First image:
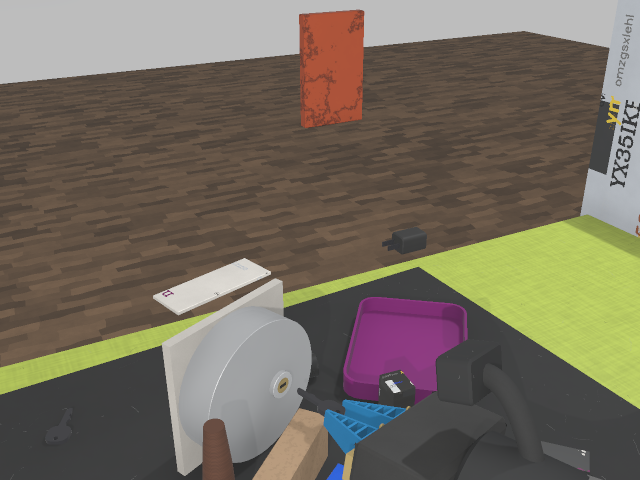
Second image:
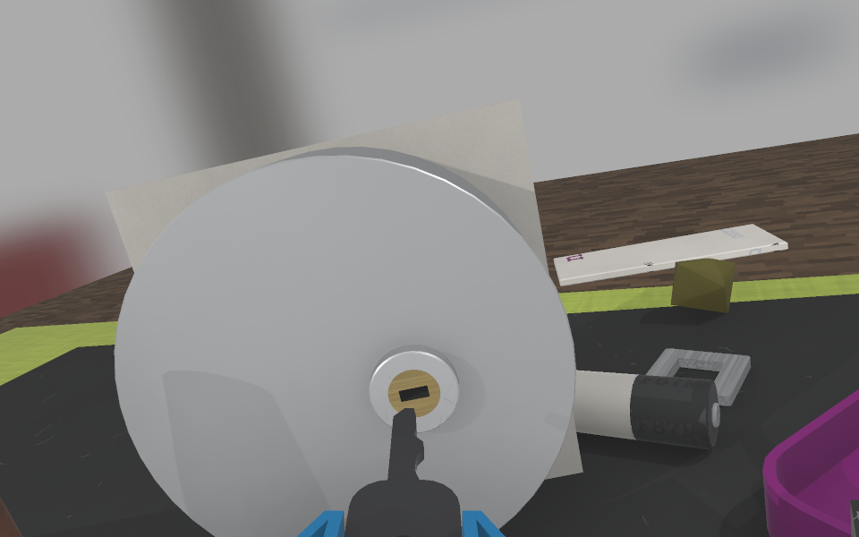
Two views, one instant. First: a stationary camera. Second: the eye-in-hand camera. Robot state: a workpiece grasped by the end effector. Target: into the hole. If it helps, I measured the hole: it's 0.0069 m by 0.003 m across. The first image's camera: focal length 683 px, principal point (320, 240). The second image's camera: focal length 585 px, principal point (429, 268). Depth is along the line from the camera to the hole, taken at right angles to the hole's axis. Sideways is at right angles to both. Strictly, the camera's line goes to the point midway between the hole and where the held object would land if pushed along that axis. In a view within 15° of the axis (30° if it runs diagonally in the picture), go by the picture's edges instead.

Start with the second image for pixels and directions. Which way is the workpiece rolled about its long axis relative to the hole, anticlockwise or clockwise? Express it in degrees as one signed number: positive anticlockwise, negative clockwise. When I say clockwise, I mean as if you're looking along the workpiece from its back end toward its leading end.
-12
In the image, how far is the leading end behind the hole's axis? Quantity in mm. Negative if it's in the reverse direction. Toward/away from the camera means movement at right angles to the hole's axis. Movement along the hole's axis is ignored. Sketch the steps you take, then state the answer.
The second image: leading end at (409, 412), hole at (414, 393)
The first image: leading end at (297, 389), hole at (283, 385)
Let g be the gap along the axis, d the offset away from the second image's camera, and s the offset to the right in the second image
s ≈ -0.8 mm
In the second image it looks 4.0 mm out along the axis: 0.46 g + 0.89 d + 0.01 s = 4.0
In the first image it looks 11.2 mm out along the axis: 0.85 g + 0.27 d + 0.46 s = 11.2
Solving: g = 14.6 mm, d = -3.0 mm
Final answer: -3.0
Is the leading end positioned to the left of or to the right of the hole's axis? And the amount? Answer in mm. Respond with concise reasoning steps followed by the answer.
Leading end at (409, 412), hole at (414, 393)
Gap along the axis ≈ 14.7 mm
Pushed straight in, it lands at (411, 381)
Its miss has a component of 3.5 px to the left
Scale that way ≈ 4.24 px/mm
Offset = 3.5 / 4.24 = 0.8 mm
Final answer: 0.8 mm left
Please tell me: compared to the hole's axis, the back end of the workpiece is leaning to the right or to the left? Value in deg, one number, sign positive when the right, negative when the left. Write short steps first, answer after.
Leading end at (409, 412)
30 mm back along its center line: (404, 519)
If it were straight, that would be at (403, 506)
The difference has a component of 2.0 px to the right
At about 6.18 px/mm, that's 2.0 / 6.18 = 0.3 mm
Its back end leans asin(0.3 / 30) = 1° that way, so its leading end points to the left
Final answer: 1
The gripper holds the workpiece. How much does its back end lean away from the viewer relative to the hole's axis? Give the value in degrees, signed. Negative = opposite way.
5
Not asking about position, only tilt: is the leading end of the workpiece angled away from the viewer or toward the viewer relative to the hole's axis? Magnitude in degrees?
5 degrees toward
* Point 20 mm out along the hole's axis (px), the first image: (303, 395)
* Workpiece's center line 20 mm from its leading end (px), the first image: (318, 402)
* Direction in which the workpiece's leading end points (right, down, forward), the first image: [-0.77, -0.35, 0.53]
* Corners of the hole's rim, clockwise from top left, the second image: (398, 390), (427, 385), (429, 396), (401, 402)
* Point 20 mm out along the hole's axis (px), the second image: (411, 439)
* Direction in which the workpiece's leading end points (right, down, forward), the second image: [-0.01, -0.34, 0.94]
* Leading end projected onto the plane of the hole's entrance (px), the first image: (283, 381)
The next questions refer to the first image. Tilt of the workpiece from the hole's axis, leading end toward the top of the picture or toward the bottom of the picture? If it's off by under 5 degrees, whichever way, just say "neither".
neither
